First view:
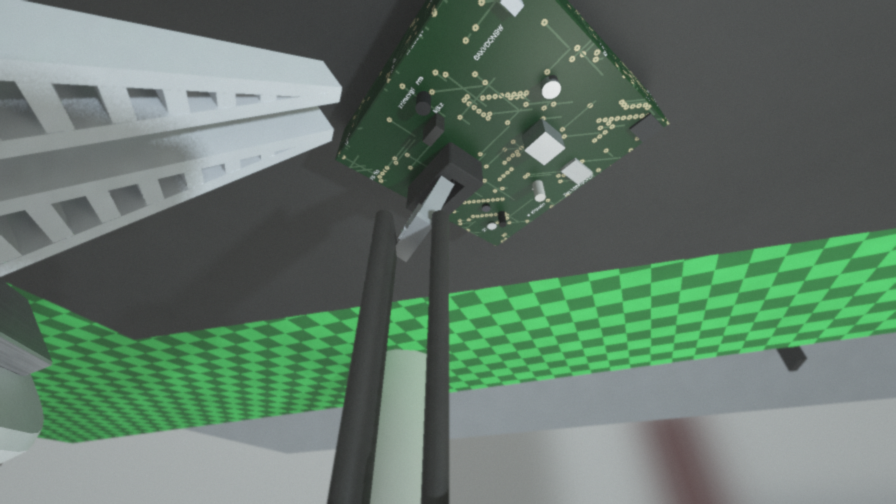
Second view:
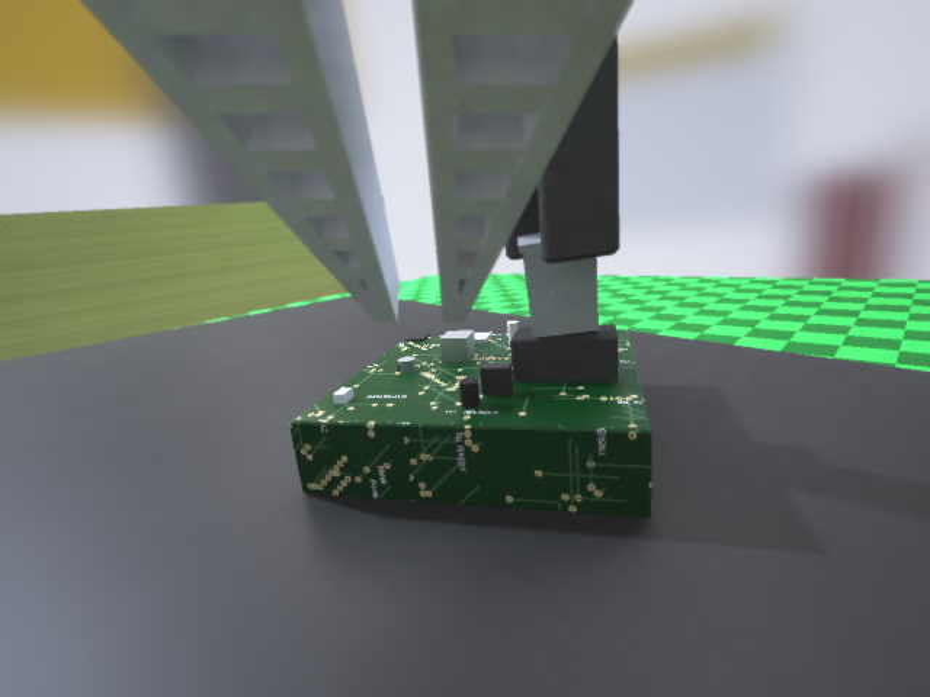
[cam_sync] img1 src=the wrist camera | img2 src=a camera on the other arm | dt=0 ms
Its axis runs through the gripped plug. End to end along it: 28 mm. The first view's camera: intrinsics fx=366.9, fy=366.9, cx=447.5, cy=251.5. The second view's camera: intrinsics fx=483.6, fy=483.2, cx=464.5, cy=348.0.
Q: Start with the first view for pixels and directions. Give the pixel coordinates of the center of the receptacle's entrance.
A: x=443, y=197
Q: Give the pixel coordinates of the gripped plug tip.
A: x=436, y=196
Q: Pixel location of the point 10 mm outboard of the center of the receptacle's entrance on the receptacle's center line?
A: x=443, y=215
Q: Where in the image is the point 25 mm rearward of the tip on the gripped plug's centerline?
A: x=414, y=234
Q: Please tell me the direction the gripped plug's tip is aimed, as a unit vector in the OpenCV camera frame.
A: [0.26, -0.61, 0.75]
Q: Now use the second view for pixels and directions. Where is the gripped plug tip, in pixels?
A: x=564, y=329
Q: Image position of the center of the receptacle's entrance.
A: x=563, y=331
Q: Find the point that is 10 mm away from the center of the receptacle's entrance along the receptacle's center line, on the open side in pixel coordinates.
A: x=562, y=297
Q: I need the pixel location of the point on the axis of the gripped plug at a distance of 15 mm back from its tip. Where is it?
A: x=560, y=282
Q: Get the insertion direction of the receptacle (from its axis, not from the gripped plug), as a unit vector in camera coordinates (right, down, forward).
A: [0.09, 0.96, 0.26]
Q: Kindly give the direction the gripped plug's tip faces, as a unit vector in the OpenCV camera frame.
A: [0.18, 0.81, 0.56]
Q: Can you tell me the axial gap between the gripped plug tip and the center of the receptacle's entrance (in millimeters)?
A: 1.5 mm
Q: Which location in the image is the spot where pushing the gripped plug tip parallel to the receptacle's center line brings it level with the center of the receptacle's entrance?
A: x=564, y=334
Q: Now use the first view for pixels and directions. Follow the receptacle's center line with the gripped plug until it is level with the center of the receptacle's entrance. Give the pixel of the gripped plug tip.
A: x=436, y=193
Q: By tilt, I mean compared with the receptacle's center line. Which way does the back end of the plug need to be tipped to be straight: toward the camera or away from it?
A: The back end needs to be tipped away from the camera.
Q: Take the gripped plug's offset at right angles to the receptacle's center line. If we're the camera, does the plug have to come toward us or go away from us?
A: away from us
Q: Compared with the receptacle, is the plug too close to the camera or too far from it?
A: Too close
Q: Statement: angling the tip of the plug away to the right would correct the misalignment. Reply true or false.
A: false
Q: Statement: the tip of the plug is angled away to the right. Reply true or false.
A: true
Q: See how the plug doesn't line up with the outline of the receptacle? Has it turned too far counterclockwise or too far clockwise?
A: counterclockwise
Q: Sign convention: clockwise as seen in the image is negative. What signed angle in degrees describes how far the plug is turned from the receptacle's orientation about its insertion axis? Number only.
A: 9
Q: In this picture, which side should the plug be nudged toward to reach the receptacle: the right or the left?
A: It should be nudged toward the right.
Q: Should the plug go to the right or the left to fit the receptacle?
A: It should go to the right.
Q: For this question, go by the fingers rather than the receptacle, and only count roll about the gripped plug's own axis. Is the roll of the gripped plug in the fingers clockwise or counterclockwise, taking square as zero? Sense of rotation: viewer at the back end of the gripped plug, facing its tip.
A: clockwise
